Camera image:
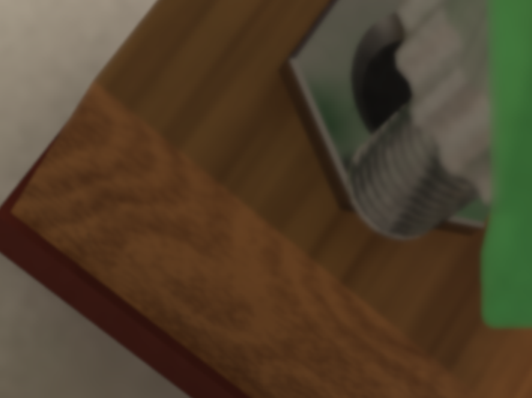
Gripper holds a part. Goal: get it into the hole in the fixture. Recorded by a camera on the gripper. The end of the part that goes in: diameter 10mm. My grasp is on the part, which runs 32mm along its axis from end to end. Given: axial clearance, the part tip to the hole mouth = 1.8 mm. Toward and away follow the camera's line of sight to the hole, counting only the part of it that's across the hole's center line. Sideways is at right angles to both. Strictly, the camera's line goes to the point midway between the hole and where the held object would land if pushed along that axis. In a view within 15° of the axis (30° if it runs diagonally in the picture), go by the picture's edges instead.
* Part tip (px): (395, 189)
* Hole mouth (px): (427, 91)
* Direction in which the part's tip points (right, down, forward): [-0.40, 0.14, 0.90]
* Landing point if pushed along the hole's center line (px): (386, 195)
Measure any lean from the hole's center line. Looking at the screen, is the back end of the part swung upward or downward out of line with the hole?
upward
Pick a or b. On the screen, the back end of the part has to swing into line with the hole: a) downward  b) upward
a
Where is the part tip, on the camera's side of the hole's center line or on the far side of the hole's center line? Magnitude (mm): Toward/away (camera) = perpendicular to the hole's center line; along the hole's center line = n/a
Camera's side, 10 mm
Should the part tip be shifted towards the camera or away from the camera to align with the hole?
Away
